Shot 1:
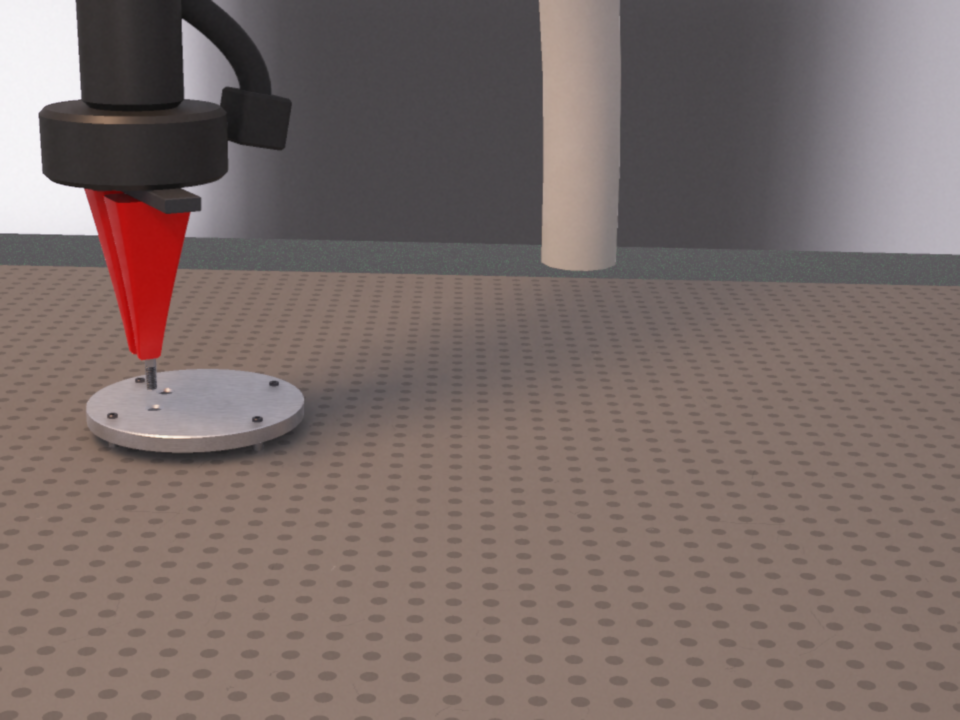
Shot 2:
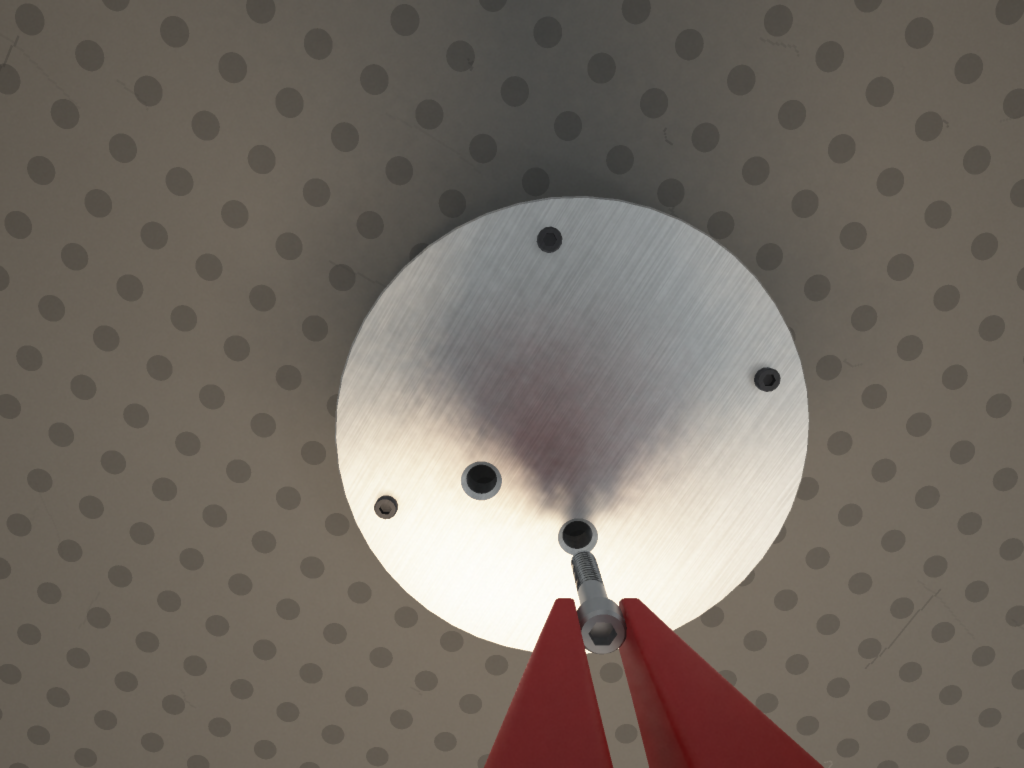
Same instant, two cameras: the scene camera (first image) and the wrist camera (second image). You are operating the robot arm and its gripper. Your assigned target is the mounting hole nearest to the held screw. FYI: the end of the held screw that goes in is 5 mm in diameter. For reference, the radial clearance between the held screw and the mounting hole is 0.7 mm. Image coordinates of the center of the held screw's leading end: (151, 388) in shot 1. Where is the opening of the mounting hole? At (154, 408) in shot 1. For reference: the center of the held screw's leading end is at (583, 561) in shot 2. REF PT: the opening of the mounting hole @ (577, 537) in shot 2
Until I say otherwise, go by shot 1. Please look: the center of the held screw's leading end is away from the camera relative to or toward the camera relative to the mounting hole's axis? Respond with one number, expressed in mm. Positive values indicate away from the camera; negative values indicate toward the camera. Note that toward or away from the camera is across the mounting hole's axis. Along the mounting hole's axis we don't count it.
-0.2

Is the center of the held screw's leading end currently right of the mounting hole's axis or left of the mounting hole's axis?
left

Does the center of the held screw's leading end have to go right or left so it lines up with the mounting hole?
right
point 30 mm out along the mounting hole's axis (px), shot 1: (151, 342)
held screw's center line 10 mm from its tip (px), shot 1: (150, 367)
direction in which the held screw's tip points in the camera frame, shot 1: [-0.03, 0.96, 0.29]
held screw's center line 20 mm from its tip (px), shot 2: (600, 624)
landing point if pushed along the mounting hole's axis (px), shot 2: (577, 540)
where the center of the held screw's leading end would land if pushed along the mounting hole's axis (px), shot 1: (152, 408)

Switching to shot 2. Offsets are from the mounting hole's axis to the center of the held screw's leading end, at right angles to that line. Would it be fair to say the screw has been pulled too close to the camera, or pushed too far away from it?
pushed

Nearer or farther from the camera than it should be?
farther

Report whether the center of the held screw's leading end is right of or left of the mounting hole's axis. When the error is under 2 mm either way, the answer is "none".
none

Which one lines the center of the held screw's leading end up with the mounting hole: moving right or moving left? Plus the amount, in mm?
right, 0.2 mm
